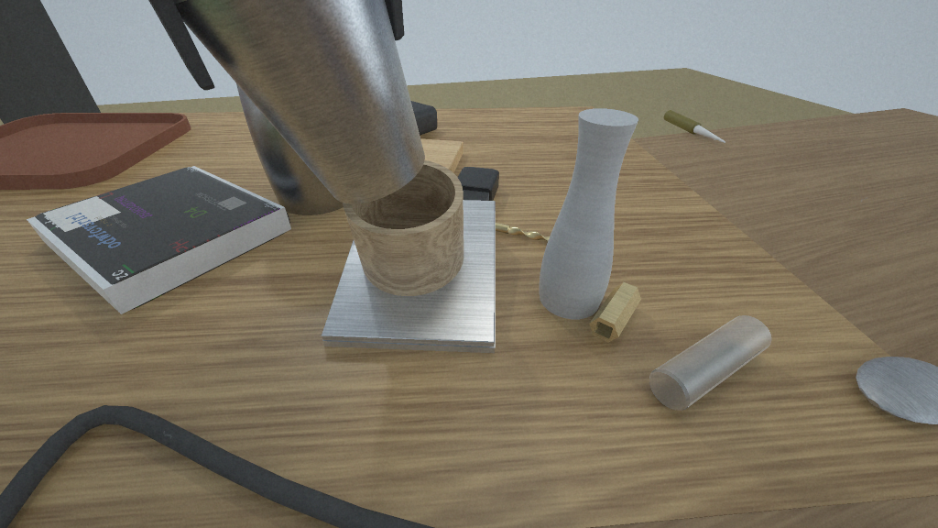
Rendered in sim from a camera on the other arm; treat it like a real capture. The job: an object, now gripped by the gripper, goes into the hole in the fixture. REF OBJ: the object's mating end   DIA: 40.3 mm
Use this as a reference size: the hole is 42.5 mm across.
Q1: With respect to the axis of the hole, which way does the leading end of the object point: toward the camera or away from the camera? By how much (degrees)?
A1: toward, 6°

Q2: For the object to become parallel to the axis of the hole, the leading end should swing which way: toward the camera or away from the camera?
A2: away

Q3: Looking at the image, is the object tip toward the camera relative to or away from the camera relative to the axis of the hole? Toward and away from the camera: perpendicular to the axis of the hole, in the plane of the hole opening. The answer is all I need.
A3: away

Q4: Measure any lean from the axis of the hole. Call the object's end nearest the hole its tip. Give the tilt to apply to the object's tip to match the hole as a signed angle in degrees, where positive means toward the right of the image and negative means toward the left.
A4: -15°

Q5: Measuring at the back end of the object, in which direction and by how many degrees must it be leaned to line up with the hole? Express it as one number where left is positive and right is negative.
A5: -15°

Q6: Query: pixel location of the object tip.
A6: [378, 171]

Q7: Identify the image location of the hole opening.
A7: [403, 193]

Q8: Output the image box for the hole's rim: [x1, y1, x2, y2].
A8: [351, 163, 455, 229]

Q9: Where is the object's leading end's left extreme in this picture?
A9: [331, 189]

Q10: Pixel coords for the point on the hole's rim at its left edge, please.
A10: [350, 201]

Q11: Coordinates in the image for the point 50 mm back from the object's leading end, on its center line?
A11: [309, 39]

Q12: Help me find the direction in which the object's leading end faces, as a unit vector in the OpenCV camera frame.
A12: [0.27, 0.66, 0.70]

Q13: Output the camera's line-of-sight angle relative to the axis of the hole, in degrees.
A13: 52°

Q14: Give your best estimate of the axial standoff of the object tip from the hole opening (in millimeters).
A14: 7.3 mm

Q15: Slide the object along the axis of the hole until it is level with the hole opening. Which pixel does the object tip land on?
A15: [381, 185]
